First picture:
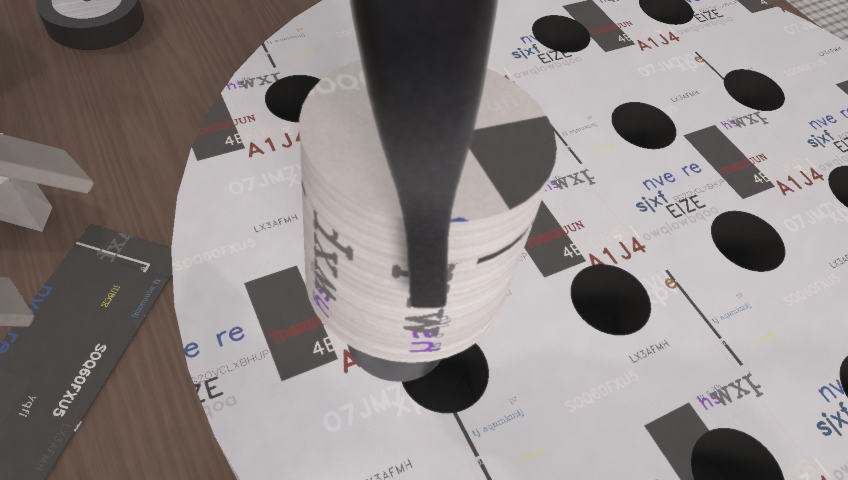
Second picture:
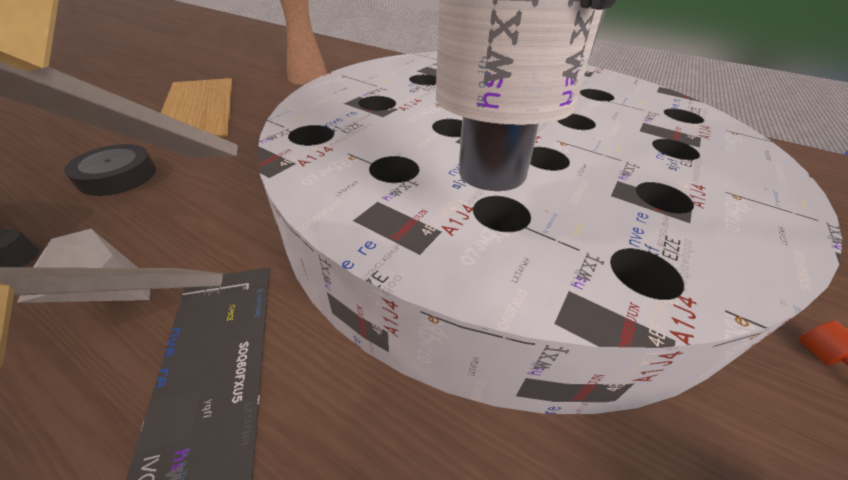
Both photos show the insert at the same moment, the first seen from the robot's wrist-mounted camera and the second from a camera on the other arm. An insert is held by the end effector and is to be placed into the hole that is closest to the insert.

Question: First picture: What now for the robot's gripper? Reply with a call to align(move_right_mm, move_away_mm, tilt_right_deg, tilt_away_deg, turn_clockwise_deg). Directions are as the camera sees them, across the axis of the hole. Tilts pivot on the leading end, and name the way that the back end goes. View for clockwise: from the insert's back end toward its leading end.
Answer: align(13.0, 6.7, 0, -5, 0)
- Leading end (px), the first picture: (396, 338)
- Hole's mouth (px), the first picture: (444, 369)
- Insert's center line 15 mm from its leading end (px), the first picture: (402, 300)
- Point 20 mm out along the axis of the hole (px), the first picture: (454, 334)
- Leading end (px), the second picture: (491, 174)
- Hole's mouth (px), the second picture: (501, 212)
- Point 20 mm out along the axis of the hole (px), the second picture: (512, 170)
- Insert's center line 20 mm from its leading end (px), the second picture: (500, 114)
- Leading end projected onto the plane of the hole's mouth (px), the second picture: (480, 229)
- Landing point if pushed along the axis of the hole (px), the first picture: (390, 381)
